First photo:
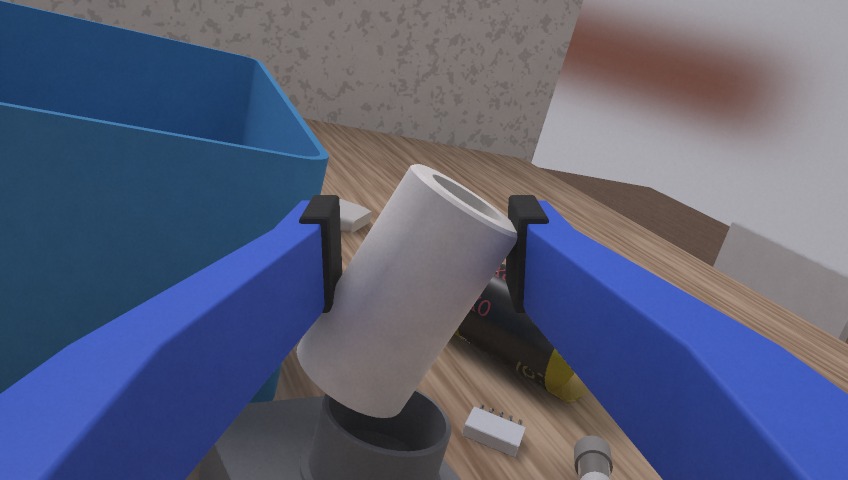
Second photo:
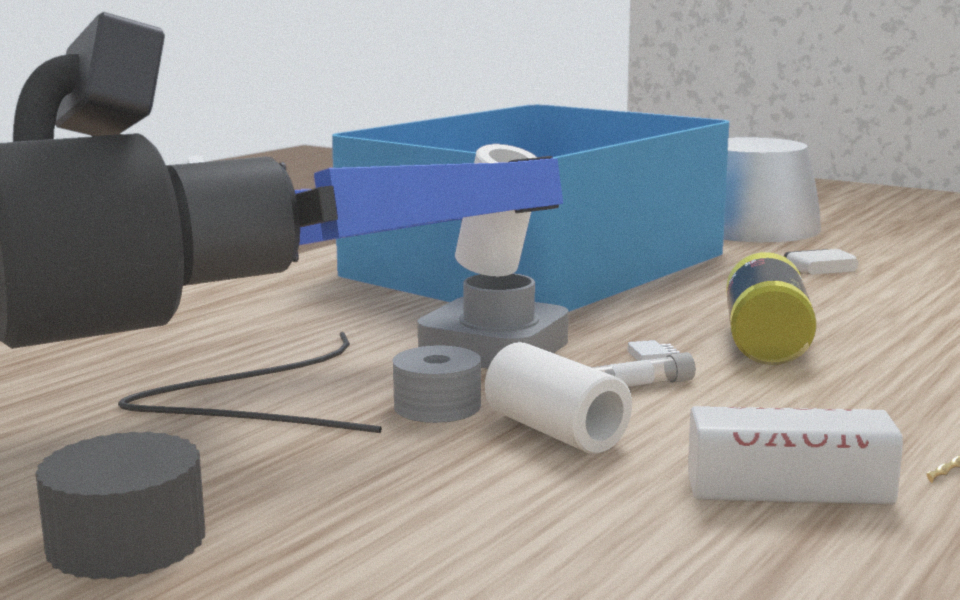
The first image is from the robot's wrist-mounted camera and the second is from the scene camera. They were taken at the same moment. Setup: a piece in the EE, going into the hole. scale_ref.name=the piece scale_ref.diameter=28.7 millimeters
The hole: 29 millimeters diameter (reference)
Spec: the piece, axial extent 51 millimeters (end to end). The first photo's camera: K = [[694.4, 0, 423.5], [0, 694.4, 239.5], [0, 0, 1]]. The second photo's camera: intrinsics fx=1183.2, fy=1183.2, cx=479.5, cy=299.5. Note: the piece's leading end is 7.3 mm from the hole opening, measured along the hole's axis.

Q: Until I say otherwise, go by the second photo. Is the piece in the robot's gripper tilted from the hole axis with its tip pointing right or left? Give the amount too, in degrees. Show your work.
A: Tip at [486, 260]
50 mm back along its center line: [509, 158]
If it were straight, that would be at [485, 149]
The difference has a component of 23.2 px right
At about 2.3 px/mm, that's 23.2 / 2.3 = 10.1 mm
Its top leans asin(10.1 / 50) = 12° that way, so its tip points left
So: Left, 12°
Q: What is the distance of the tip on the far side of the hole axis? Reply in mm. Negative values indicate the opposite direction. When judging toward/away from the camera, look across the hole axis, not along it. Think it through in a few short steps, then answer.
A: The second photo: tip at [486, 260], hole at [499, 281]
The first photo: tip at [350, 375], hole at [388, 412]
Let g be the gap along the axis, d the offset away from the second photo's camera, and s the offset to the right in the second photo
s ≈ -5.6 mm
In the second photo it looks 9.5 mm out along the axis: 0.97 g + 0.26 d = 9.5
In the first photo it looks -10.9 mm across the axis (right is positive): -0.9 d + 0.43 s = -10.9
Solving: g = 7.3 mm, d = 9.4 mm
So: 9.4
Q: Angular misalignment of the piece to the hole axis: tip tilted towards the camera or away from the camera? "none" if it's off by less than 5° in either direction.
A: Away
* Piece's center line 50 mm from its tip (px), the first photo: [466, 199]
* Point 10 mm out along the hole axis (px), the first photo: [398, 376]
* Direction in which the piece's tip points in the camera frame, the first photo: [-0.53, 0.82, 0.21]
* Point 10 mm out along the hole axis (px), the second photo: [499, 259]
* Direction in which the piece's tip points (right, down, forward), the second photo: [-0.19, 0.86, 0.48]
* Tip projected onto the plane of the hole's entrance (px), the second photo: [486, 276]
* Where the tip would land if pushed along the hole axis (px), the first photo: [343, 401]
